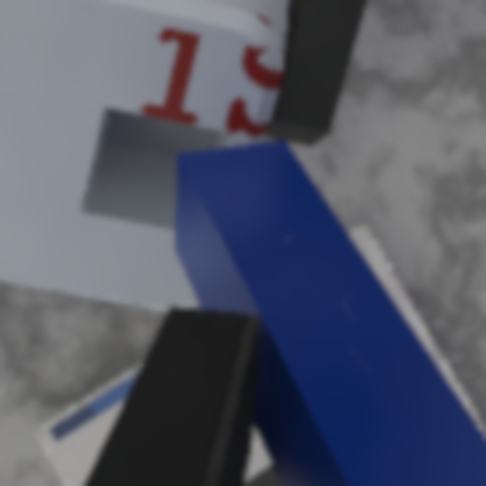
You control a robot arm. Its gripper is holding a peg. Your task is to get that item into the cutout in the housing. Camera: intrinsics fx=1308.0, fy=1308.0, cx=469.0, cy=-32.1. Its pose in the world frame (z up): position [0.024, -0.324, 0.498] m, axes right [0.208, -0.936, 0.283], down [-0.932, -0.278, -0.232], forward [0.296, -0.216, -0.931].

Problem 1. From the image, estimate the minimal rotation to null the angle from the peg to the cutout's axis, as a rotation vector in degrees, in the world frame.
[-15, -6, -11]
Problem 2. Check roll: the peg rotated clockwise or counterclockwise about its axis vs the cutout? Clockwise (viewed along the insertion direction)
counterclockwise
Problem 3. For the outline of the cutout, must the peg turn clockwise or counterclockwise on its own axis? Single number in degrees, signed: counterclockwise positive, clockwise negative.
-11
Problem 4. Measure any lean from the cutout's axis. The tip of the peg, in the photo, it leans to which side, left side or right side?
left
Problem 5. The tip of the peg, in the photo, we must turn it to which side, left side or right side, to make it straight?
right
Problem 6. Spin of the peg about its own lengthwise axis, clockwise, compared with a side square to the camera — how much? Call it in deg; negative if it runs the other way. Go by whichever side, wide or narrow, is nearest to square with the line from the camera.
26
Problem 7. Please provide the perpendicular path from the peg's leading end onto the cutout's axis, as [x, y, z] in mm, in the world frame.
[-1.1, 8.8, -0.8]
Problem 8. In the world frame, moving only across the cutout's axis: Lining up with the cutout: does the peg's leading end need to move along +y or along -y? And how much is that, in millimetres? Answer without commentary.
+y, 8.8 mm
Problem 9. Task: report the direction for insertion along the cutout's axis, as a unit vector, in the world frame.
[0.60, 0.00, -0.80]
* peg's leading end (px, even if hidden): [229, 192]
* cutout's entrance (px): [154, 172]
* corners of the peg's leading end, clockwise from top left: [179, 154], [280, 141], [275, 229], [177, 244]
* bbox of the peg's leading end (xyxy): [177, 141, 280, 244]
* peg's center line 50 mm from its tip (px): [390, 482]
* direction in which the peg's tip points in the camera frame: [-0.43, -0.35, 0.83]
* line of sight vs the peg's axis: 35°
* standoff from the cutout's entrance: 2.5 mm
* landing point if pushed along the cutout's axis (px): [230, 181]
